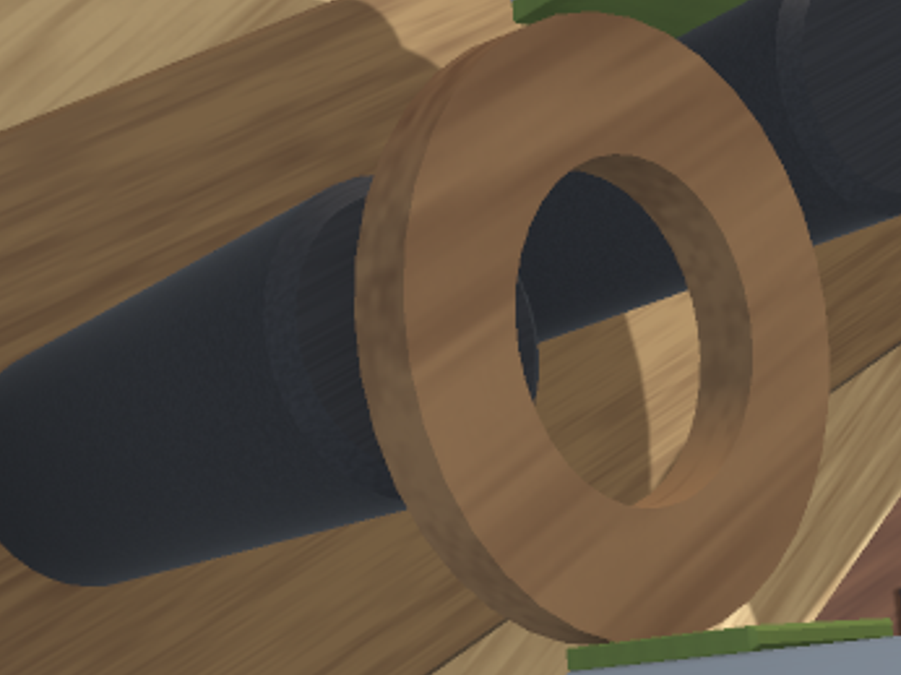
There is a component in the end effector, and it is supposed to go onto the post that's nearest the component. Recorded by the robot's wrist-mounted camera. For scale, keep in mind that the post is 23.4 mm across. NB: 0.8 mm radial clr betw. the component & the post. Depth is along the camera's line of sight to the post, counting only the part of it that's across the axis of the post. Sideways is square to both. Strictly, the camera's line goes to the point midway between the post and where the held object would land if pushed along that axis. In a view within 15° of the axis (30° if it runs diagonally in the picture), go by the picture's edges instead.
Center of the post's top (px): (421, 333)
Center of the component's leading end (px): (589, 343)
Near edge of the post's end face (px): (307, 373)
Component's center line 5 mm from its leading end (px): (639, 333)
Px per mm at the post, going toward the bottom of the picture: 14.5
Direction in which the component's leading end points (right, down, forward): [-0.68, 0.01, 0.73]
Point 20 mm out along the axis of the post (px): (603, 261)
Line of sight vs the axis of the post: 37 degrees
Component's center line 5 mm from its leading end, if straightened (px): (633, 327)
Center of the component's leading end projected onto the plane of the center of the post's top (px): (563, 352)
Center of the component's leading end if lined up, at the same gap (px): (445, 324)

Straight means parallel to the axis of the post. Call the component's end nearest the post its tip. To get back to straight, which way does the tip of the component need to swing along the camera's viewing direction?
Away from the camera

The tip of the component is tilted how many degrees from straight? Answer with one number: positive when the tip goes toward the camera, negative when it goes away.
+5°

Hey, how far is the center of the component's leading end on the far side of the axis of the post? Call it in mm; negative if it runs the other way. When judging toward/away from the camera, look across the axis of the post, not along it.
11.8

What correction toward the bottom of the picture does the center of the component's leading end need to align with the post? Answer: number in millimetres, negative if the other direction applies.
-4.7

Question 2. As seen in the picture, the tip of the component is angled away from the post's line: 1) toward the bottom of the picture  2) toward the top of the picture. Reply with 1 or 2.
2

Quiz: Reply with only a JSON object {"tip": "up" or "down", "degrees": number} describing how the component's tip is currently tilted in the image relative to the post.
{"tip": "up", "degrees": 6}
